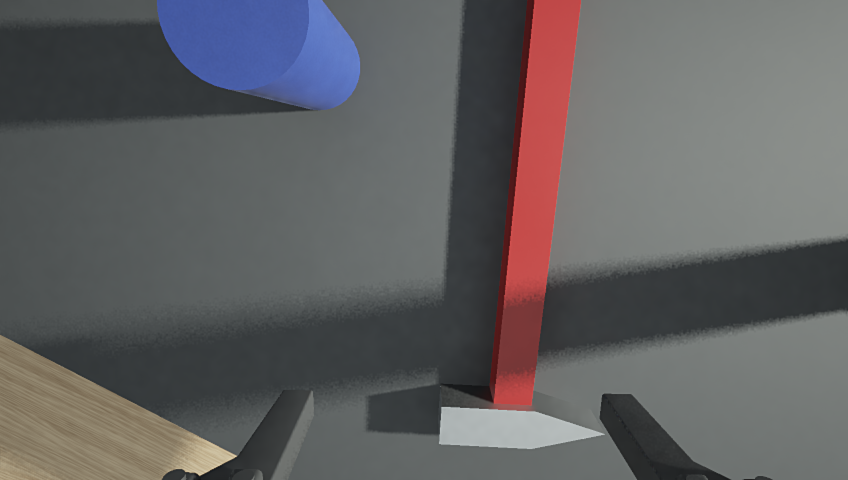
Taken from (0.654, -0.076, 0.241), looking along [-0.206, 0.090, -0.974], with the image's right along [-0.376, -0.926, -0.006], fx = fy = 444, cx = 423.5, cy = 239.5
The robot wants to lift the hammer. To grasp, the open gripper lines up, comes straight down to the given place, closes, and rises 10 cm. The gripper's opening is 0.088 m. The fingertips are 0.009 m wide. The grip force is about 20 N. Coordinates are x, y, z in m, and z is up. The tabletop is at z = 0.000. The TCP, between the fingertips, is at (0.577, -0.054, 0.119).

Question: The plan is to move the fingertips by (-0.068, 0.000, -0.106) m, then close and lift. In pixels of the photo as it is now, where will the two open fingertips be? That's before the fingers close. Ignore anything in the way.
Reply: (410, 393) and (564, 395)

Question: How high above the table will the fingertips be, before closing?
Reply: 0.014 m

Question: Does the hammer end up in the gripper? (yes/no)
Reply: yes
